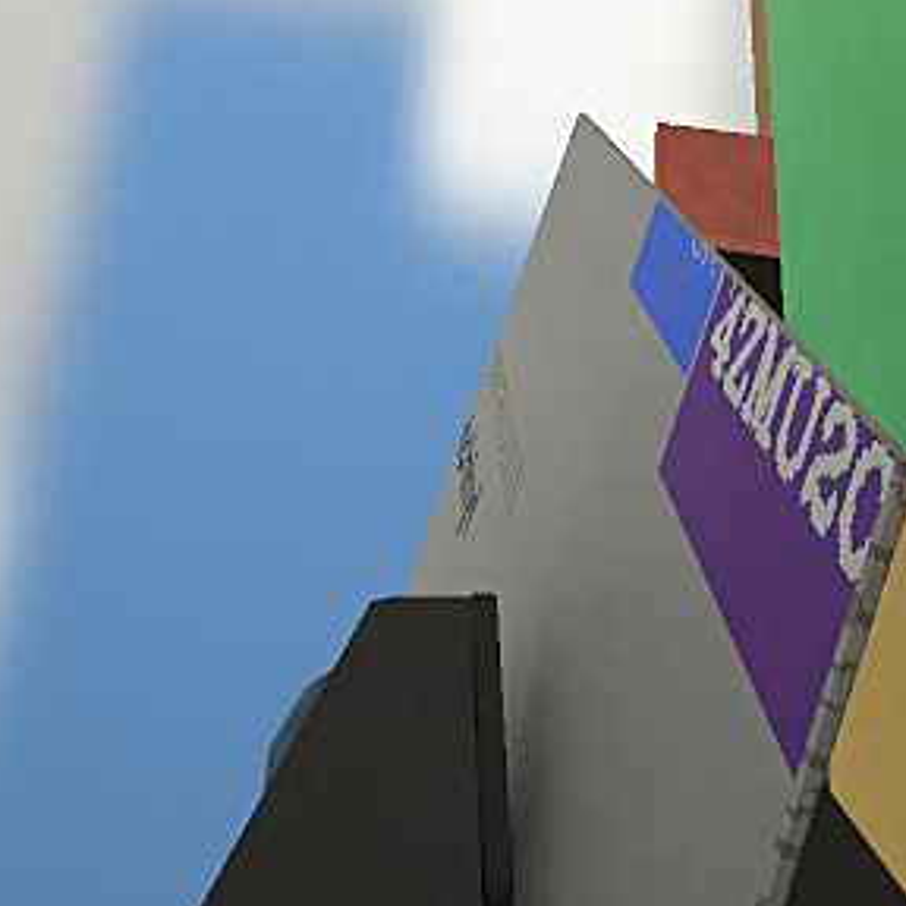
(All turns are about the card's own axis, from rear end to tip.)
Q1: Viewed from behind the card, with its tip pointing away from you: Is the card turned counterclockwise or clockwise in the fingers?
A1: clockwise
